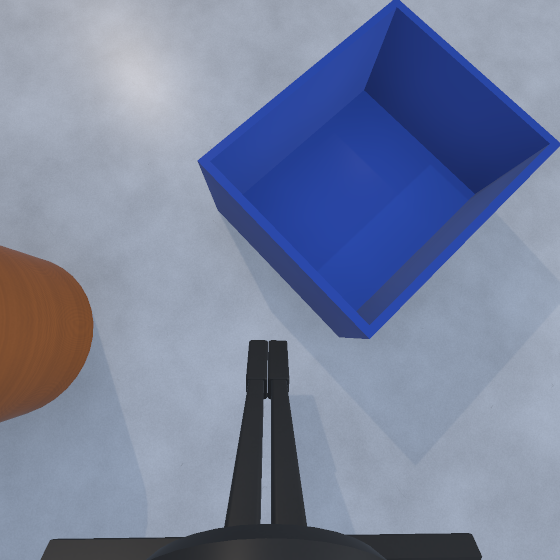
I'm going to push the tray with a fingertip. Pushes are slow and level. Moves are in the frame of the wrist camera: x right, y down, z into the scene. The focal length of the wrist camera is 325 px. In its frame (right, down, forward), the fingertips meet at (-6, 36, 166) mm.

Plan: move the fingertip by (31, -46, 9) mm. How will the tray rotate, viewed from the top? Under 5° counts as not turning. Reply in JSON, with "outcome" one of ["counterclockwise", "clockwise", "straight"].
{"outcome": "straight"}

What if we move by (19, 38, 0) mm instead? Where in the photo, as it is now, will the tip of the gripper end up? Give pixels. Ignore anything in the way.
(305, 424)

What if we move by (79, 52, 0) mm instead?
(423, 452)

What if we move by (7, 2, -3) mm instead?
(281, 356)
